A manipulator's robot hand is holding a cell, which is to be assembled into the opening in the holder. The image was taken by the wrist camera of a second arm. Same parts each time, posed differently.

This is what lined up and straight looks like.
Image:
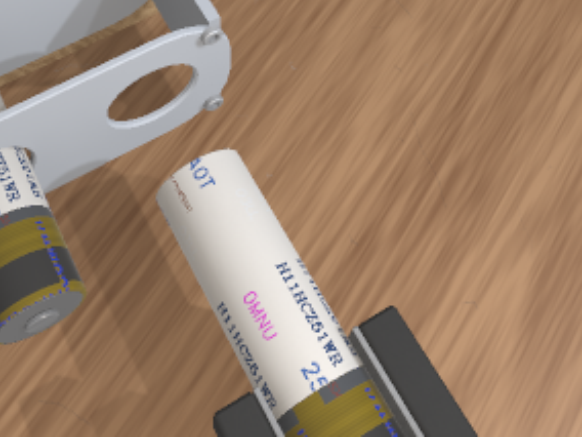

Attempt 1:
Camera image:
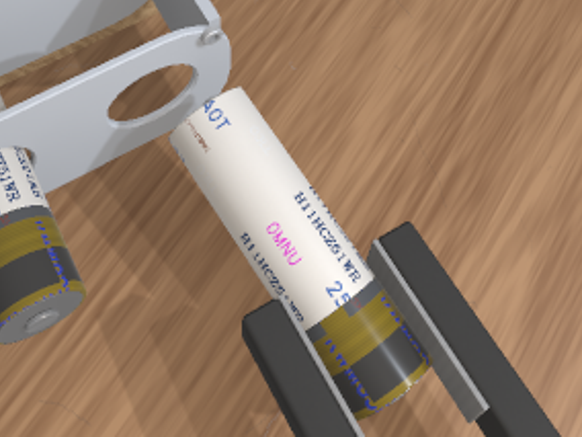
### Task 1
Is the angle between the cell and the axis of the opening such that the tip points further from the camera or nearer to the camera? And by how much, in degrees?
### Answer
Nearer, 12°

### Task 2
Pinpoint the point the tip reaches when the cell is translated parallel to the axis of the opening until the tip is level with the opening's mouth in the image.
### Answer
(185, 80)
